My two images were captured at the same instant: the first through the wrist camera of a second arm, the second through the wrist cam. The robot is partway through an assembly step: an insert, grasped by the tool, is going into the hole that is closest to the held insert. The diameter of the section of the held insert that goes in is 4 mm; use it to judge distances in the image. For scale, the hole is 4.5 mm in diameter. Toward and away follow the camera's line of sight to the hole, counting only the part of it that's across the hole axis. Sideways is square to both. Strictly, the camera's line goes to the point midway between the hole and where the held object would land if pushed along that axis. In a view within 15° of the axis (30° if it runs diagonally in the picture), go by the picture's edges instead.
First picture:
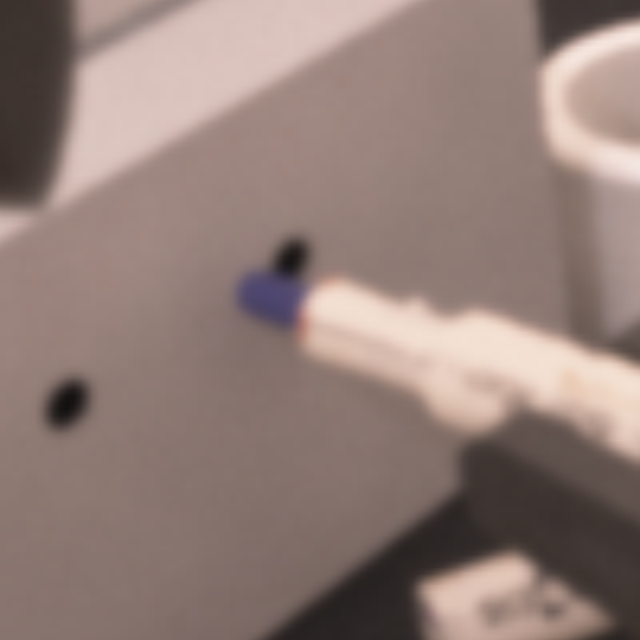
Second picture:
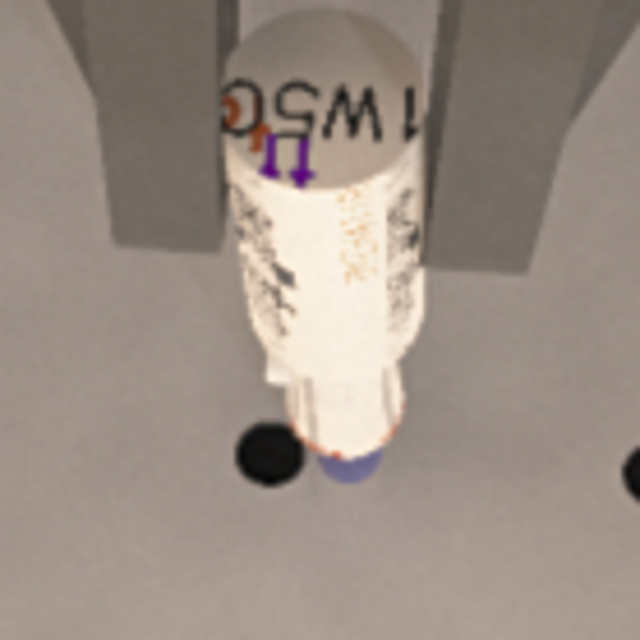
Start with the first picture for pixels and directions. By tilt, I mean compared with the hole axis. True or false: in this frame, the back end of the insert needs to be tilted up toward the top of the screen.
False
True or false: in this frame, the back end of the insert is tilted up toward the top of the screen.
True
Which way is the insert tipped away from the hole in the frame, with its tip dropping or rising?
dropping
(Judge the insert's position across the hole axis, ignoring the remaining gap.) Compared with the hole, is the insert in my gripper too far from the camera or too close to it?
It's too close to the camera.
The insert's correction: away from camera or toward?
Away from the camera.
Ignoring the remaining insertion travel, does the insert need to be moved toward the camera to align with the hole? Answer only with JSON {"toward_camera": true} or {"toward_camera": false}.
{"toward_camera": false}
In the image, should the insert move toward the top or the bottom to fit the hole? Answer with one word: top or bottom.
top
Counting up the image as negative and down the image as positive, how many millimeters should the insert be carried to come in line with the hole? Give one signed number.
-3.7 mm
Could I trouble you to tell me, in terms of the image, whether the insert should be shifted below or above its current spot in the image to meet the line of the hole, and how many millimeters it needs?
Above, 3.7 mm
